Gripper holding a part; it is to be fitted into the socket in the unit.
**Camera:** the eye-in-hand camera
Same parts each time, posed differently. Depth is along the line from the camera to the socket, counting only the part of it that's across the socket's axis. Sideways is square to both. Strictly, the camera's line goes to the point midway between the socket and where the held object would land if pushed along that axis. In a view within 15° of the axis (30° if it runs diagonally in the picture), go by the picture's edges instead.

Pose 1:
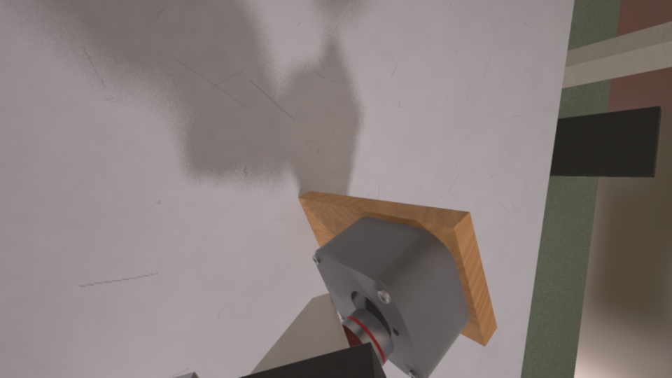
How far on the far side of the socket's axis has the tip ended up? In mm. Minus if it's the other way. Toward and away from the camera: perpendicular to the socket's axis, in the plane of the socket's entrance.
-4.1

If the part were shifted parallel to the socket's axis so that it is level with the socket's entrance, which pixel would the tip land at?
[381, 322]

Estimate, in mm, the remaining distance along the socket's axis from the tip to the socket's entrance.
3.4 mm

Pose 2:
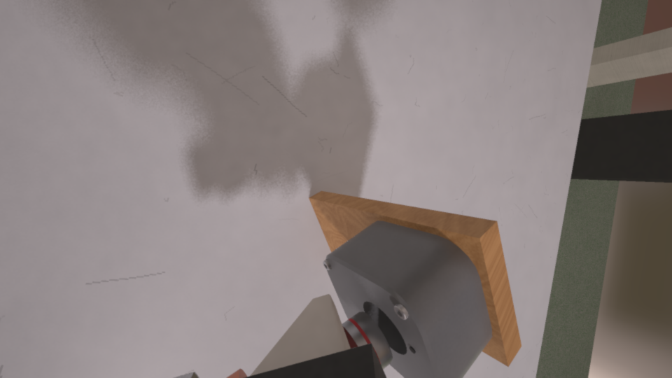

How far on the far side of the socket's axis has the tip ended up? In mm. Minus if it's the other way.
0.0

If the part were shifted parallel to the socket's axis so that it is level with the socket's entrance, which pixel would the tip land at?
[383, 327]

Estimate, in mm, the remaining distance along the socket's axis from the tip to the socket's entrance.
3.7 mm

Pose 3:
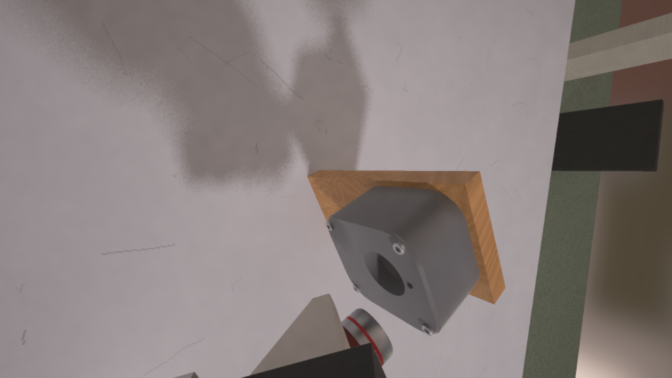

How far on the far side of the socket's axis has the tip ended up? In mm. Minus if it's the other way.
+0.6

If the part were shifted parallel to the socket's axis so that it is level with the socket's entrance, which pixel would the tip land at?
[404, 297]

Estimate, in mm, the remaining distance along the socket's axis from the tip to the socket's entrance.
15.5 mm

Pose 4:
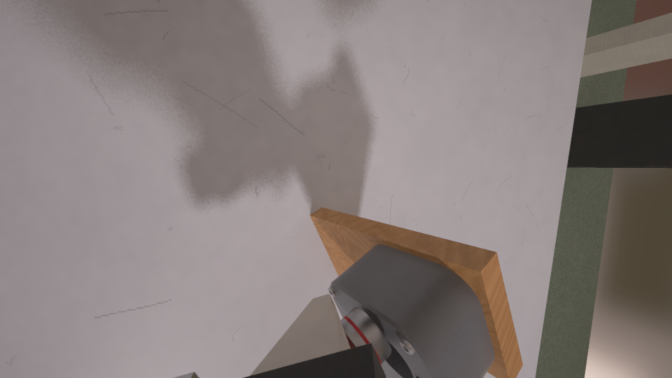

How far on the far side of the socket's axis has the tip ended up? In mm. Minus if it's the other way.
-10.8

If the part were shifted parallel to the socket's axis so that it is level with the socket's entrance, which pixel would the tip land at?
[376, 324]

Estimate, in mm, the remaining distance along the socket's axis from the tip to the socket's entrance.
1.7 mm
